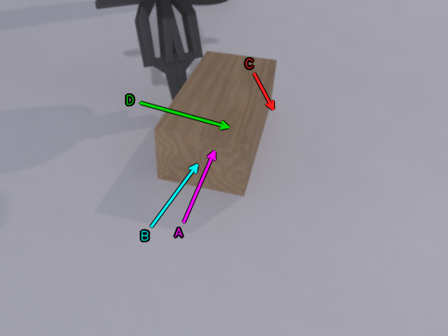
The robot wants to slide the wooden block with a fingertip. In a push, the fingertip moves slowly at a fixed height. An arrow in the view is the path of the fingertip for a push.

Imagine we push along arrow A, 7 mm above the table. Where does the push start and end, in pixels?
From (183, 221) to (214, 152)

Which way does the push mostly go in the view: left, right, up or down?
up

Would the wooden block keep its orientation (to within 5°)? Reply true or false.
true
